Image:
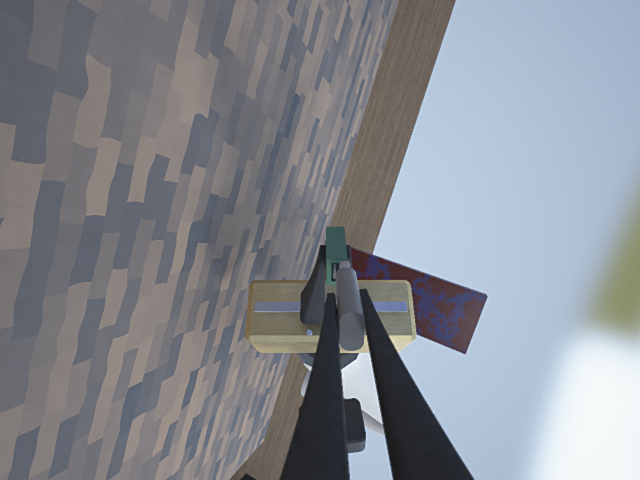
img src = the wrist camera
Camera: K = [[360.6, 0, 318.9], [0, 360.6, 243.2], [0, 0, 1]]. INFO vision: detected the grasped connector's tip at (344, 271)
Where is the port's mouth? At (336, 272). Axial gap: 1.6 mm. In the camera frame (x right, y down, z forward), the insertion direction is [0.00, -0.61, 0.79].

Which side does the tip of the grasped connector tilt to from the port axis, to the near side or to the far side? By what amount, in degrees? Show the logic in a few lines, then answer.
If it were straight, the grasped connector would be seen about 42° from end-on
It's seen about 28° from end-on
Its tail end leans 42 - 28 = 14° to the near side, so its tip points to the far side
Final answer: far side, 14°

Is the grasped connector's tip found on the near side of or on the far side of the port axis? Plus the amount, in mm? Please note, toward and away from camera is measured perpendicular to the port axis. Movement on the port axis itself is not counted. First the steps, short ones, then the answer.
Tip at (344, 271), port at (336, 272)
Gap along the axis ≈ 1.6 mm
Pushed straight in, it lands at (343, 269)
Its miss has a component of 2.6 px to the near side
Scale that way ≈ 1.49 px/mm
Offset = 2.6 / 1.49 = 1.7 mm
Final answer: near side, 1.7 mm

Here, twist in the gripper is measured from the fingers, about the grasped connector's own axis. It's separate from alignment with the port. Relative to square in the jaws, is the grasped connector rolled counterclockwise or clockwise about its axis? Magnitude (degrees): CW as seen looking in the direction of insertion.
clockwise, 7°
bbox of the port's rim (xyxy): [331, 262, 342, 281]
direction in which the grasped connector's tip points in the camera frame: [0.00, -0.39, 0.92]
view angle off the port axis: 42°
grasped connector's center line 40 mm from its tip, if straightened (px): (349, 338)
